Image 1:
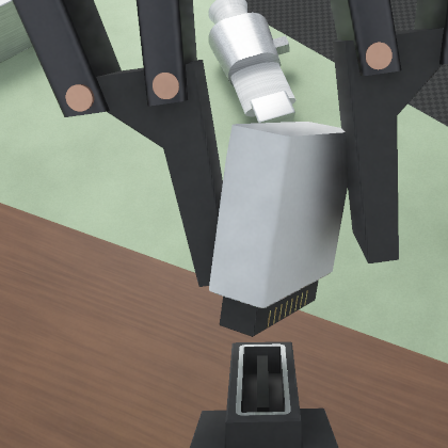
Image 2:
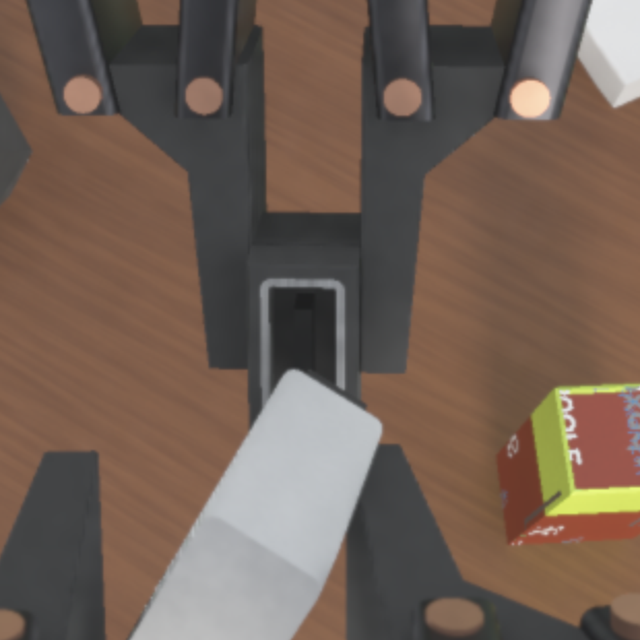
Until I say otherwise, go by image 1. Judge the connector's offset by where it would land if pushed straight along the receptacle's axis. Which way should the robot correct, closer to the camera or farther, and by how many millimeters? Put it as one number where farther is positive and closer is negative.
-5 mm
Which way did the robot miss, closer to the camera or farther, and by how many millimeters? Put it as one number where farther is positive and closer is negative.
+5 mm
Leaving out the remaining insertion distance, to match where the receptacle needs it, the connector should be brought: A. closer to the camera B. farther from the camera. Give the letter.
A
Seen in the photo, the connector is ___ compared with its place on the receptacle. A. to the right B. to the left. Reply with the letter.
A
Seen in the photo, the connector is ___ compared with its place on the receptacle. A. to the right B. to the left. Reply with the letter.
A
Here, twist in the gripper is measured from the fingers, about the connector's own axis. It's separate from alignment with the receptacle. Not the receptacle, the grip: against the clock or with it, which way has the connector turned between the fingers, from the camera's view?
with
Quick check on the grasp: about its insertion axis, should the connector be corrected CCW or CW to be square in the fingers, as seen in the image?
CCW
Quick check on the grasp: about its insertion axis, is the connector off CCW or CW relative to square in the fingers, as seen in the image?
CW
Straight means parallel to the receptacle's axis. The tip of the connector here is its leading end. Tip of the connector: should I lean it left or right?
Right.
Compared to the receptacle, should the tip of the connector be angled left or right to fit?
Right.
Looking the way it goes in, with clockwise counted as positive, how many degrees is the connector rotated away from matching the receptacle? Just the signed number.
+28.9
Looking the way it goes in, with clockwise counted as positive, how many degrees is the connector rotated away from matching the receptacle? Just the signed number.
+28.9
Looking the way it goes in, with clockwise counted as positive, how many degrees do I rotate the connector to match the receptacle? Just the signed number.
-28.9
